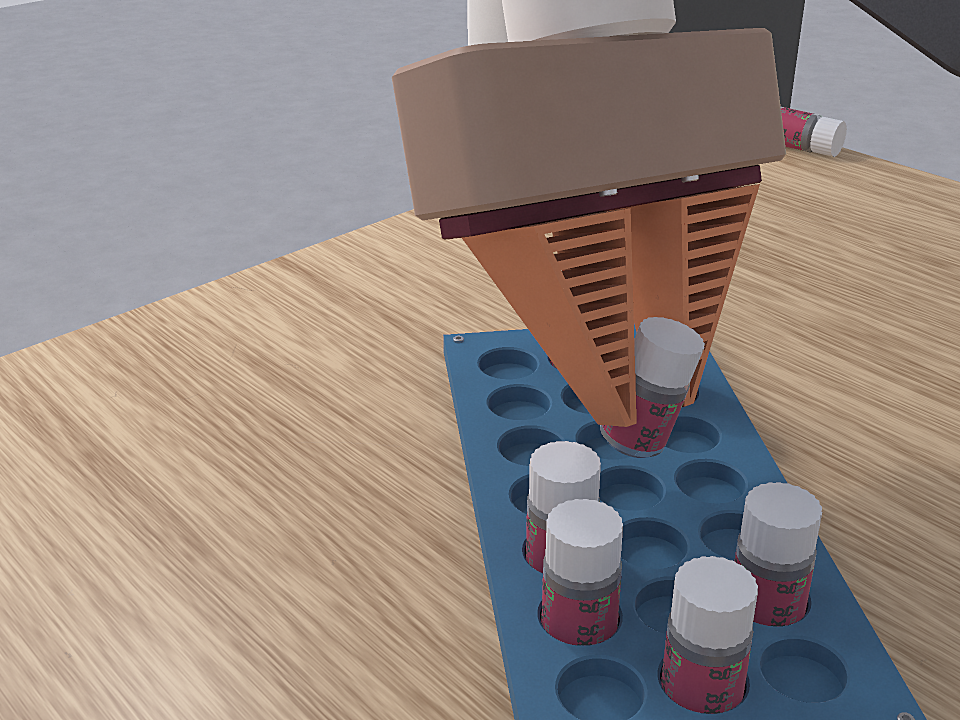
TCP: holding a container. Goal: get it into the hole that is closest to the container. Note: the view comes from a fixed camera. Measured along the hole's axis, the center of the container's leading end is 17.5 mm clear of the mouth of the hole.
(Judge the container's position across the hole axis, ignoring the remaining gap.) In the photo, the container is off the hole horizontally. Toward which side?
The left side

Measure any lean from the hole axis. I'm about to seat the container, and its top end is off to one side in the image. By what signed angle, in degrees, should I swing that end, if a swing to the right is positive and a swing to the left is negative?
-14°

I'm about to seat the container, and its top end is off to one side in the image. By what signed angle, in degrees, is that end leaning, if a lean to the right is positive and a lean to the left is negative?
14°

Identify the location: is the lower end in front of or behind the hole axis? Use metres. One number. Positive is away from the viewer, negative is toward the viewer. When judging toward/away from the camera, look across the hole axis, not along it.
0.0008

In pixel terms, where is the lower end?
(630, 440)

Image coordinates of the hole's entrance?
(628, 487)

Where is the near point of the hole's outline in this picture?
(627, 508)

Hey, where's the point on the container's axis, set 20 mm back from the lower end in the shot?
(650, 388)

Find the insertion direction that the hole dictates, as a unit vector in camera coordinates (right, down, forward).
[0.01, 0.85, 0.52]

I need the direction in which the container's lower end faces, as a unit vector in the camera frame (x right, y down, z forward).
[-0.24, 0.82, 0.52]

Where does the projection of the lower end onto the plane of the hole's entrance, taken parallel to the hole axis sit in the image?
(626, 485)

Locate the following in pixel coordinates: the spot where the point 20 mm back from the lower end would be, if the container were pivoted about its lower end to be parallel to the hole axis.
(634, 386)

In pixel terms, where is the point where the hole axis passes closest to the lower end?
(632, 442)

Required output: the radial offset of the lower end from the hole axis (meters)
0.0010
